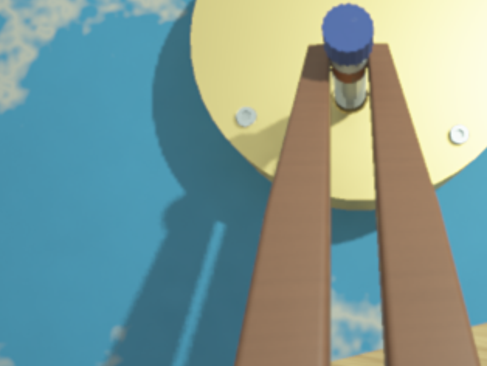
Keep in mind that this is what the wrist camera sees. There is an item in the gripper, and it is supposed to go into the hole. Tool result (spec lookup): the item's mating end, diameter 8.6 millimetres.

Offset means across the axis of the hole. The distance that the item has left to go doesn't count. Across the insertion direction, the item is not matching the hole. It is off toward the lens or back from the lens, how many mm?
Toward the lens, 1.0 mm.
